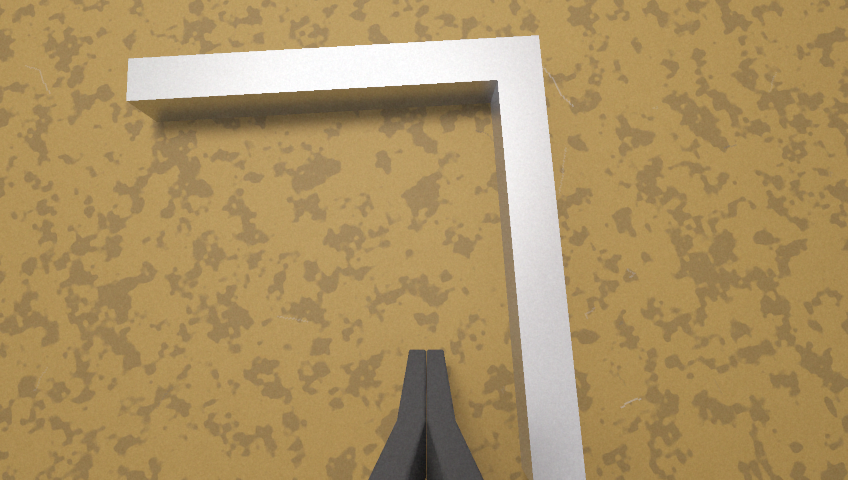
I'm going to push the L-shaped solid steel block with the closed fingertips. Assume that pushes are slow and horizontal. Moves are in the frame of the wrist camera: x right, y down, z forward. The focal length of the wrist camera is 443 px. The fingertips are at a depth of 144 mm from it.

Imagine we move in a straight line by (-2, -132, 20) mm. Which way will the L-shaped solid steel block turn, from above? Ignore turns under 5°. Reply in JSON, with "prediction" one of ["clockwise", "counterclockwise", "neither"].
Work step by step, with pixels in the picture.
The push goes from (426, 377) to (421, 5).
In the picture, it goes mostly up.
The center of mass is at (428, 168).
The push's line passes through the center of mass.
Pushing up, through the center of mass, slides it with almost no turn.
Answer: {"prediction": "neither"}
